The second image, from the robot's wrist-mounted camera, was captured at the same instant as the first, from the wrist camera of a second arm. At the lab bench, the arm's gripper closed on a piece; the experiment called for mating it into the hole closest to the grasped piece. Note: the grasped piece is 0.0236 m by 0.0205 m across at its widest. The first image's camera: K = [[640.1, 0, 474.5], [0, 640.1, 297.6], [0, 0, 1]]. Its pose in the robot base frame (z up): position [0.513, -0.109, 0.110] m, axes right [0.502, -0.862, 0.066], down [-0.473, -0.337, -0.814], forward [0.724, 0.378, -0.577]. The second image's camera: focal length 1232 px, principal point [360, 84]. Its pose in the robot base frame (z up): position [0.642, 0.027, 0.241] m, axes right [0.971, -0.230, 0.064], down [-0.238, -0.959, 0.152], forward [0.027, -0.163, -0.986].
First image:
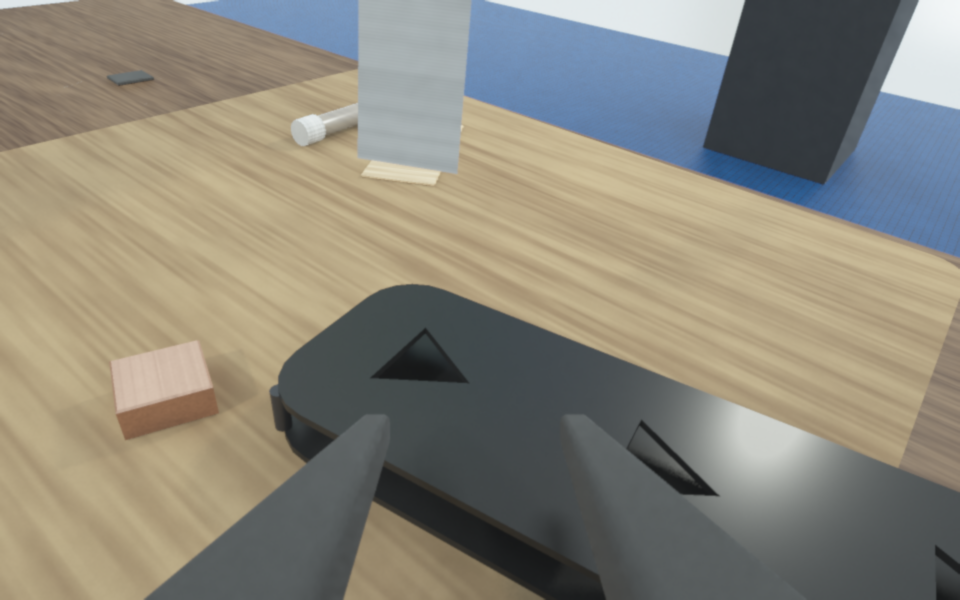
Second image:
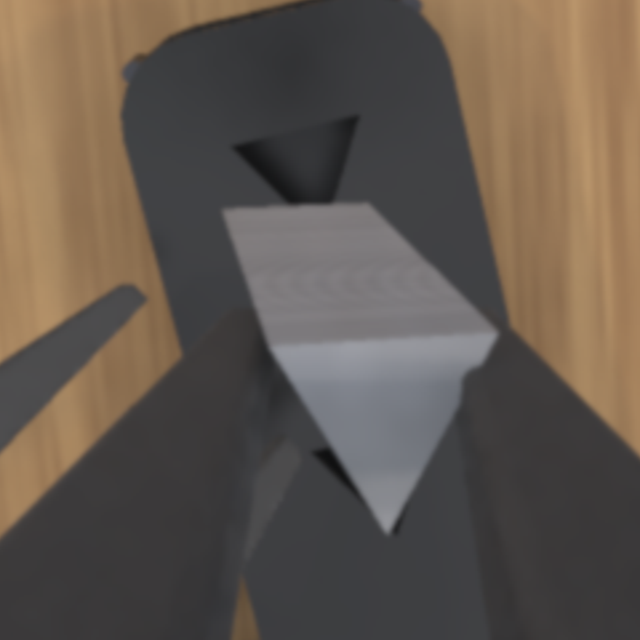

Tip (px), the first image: [415, 158]
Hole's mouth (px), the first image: [421, 361]
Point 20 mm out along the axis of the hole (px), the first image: [423, 307]
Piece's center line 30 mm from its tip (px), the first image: [422, 20]
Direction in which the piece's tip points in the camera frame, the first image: [-0.09, 0.88, 0.47]
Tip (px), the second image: [296, 247]
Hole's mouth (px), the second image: [304, 167]
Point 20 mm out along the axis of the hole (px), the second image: [306, 189]
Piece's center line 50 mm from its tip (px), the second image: [346, 335]
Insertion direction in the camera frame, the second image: [-0.06, -0.15, 0.99]
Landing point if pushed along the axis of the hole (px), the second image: [292, 162]
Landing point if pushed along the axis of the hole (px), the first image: [413, 363]
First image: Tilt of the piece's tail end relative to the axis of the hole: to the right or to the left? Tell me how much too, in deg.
Right, 2.0°
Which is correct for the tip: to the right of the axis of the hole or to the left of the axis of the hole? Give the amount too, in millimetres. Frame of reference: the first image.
Left, 2.5 mm
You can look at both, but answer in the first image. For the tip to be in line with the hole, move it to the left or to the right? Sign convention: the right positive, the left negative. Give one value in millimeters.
2.5
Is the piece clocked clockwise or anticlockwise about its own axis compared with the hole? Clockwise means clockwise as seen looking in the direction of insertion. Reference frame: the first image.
Clockwise
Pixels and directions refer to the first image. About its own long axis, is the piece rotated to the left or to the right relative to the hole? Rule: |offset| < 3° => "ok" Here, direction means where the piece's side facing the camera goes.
Left
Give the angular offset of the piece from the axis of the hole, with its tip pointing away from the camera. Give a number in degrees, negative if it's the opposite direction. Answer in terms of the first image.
-7.2
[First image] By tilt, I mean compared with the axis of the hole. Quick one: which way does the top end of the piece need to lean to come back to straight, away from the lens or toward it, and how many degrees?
Toward the lens, 7.2°
